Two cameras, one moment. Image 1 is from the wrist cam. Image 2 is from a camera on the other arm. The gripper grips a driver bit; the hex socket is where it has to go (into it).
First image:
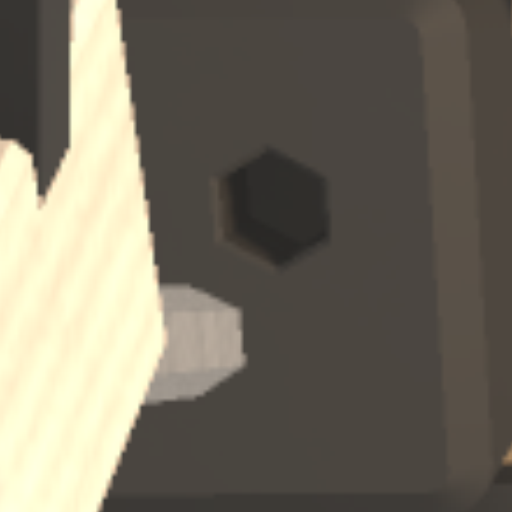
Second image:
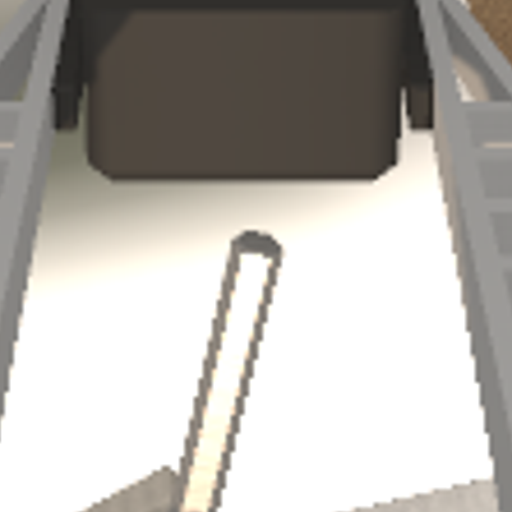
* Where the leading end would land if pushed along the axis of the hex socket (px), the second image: (259, 138)
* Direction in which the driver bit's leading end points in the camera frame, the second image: [0.20, -0.90, -0.39]
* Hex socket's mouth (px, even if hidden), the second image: (215, 144)
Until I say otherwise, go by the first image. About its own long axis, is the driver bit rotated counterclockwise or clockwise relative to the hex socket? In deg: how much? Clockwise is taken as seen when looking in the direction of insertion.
Counterclockwise, 4 degrees
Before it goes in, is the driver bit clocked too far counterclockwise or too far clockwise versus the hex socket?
counterclockwise
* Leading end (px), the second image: (259, 241)
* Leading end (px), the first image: (195, 340)
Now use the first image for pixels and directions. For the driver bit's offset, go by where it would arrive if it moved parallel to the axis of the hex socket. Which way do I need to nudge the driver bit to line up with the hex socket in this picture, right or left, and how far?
Right, 1 mm
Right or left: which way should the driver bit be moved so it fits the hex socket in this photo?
right
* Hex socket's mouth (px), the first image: (270, 210)
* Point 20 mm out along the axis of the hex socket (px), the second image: (216, 343)
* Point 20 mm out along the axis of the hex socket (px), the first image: (160, 302)
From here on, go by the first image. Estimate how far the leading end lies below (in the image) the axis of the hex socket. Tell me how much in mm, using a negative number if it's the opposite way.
+4
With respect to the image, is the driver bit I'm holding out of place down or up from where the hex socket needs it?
down
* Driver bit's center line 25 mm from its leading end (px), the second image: (204, 465)
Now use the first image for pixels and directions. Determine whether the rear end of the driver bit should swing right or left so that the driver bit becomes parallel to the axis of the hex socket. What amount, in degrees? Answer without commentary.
Right, 2 degrees
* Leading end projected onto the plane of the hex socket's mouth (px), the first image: (249, 291)
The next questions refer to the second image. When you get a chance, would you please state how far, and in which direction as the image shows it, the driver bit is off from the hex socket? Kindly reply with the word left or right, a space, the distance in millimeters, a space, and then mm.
right 4 mm
